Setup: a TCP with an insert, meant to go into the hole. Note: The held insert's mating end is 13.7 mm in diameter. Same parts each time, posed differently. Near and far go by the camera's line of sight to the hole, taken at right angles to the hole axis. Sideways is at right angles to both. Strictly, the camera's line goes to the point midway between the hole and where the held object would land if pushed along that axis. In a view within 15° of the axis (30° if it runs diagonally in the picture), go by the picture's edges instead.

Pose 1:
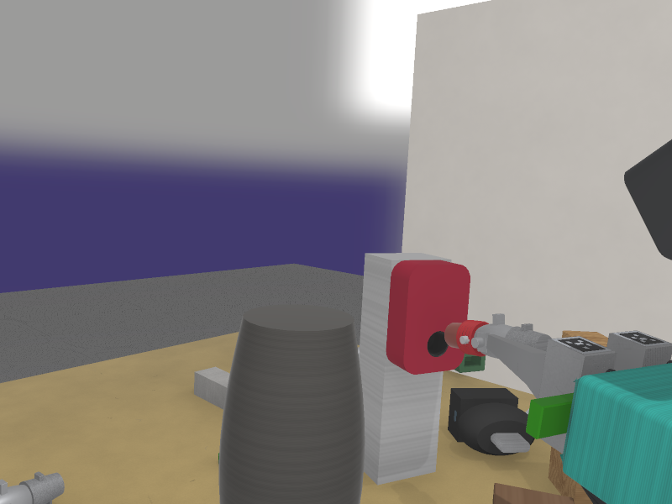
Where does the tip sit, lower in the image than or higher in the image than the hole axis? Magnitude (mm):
8 mm higher
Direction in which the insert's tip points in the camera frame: [-0.47, 0.06, 0.88]

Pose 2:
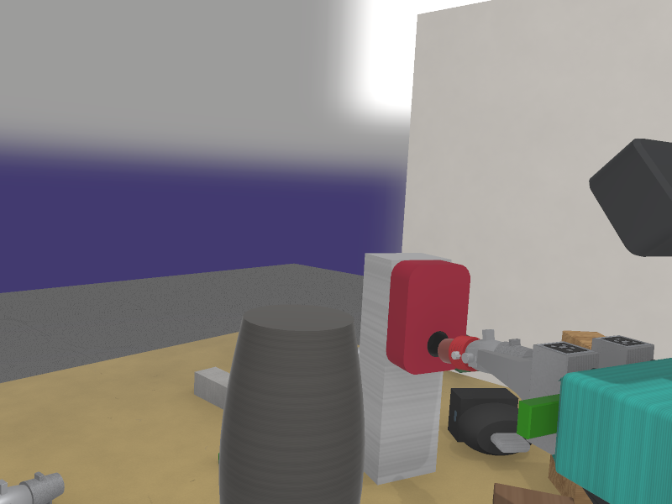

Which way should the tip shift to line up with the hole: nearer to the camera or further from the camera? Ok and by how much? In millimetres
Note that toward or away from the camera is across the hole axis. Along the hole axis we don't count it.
2 mm nearer

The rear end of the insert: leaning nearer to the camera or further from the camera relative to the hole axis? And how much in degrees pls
5° nearer

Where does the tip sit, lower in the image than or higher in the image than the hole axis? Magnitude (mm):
1 mm lower
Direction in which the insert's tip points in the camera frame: [-0.44, 0.09, 0.89]

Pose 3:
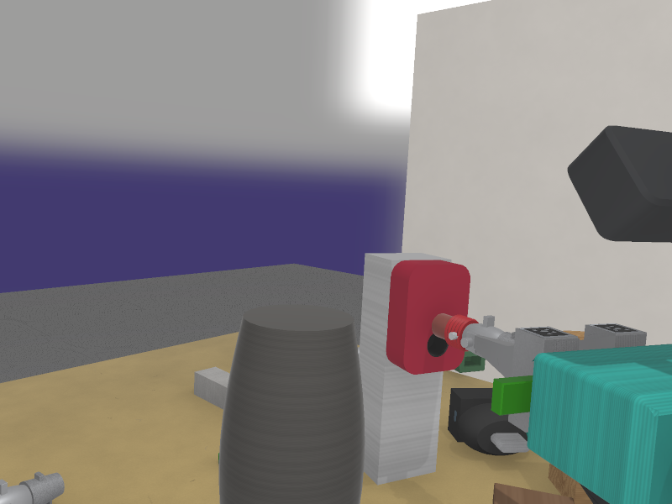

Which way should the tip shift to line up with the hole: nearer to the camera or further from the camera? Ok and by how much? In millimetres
5 mm further

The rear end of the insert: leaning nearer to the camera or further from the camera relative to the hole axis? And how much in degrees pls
7° further

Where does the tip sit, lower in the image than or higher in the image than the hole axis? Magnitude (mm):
11 mm higher
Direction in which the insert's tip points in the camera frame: [-0.55, -0.13, 0.83]
